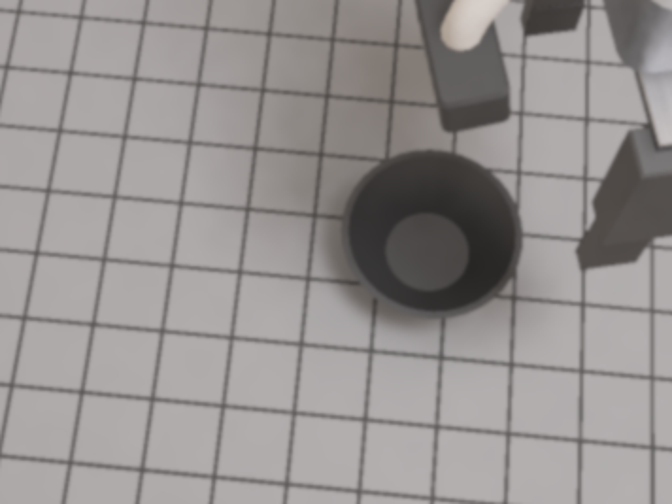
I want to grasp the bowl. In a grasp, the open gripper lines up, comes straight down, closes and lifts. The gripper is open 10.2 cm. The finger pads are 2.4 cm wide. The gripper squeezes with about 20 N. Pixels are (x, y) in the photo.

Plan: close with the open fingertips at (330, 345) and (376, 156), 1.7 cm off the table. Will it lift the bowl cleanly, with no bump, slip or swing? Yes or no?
No
